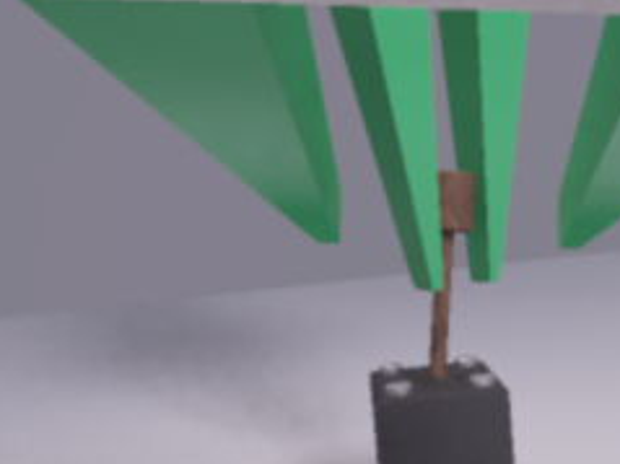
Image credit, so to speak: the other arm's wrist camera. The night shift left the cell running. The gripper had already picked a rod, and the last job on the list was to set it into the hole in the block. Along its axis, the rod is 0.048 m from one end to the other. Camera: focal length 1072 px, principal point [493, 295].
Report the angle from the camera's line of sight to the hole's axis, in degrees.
79.1
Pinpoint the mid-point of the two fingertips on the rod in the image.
[457, 286]
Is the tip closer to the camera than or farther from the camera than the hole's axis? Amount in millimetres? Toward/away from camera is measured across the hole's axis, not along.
Can't tell exactly from this view: somewhere between 14 mm closer and 0 mm. I'd look again from closer, or from another side.
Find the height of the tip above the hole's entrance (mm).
2
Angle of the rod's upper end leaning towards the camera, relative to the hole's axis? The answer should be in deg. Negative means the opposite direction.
-5.6
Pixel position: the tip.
[437, 377]
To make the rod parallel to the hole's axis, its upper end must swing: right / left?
Left
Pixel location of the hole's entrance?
[465, 376]
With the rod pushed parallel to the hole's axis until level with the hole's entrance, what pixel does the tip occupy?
[437, 387]
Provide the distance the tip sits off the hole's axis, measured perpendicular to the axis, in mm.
12
